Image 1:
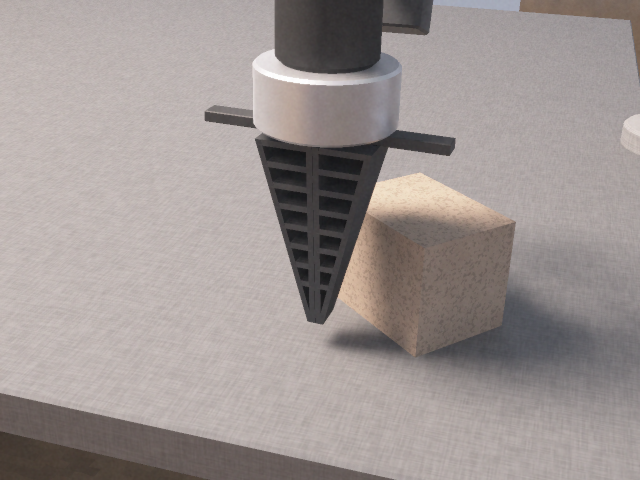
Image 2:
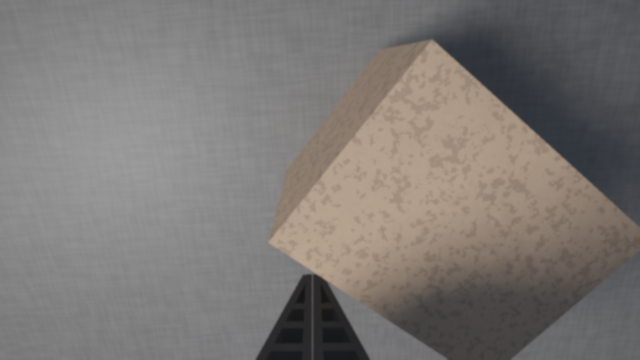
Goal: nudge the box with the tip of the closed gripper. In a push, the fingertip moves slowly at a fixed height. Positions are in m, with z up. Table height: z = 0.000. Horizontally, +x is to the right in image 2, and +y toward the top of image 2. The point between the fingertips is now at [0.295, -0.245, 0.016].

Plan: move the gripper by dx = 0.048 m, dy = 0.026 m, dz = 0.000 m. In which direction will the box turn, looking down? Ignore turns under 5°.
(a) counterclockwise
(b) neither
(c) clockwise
a

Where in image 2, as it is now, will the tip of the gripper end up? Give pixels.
[419, 240]

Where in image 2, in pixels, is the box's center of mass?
[425, 196]
